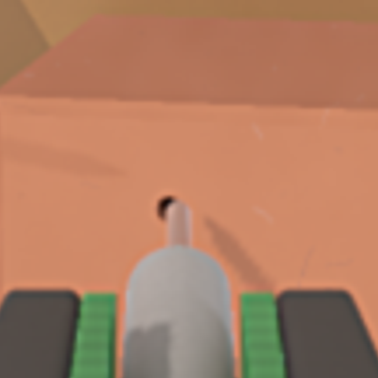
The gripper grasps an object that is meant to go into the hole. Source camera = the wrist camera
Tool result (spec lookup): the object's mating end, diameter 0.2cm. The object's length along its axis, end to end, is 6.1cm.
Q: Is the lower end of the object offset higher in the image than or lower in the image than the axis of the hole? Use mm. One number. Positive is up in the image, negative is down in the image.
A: 2.1
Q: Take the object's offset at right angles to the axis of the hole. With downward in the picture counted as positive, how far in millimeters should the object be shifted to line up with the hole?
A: +2.1 mm
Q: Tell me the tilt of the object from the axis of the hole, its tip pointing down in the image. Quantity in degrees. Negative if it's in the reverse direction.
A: -2
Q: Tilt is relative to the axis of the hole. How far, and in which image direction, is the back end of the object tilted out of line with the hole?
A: 11° to the right
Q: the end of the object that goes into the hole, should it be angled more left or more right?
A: right
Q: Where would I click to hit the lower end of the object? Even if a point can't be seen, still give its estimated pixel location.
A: [178, 200]
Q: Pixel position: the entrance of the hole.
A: [169, 209]
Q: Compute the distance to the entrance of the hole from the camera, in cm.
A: 14.4 cm
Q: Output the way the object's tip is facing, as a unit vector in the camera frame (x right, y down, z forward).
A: [0.00, -0.15, 0.99]
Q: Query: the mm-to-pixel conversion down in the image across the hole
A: 11.0
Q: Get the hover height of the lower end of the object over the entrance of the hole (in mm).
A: 3.8 mm
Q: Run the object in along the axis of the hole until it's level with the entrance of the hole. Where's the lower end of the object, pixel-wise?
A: [186, 187]
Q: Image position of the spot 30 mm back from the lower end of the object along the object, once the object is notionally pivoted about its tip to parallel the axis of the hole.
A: [92, 335]
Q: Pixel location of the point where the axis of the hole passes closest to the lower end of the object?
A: [160, 223]
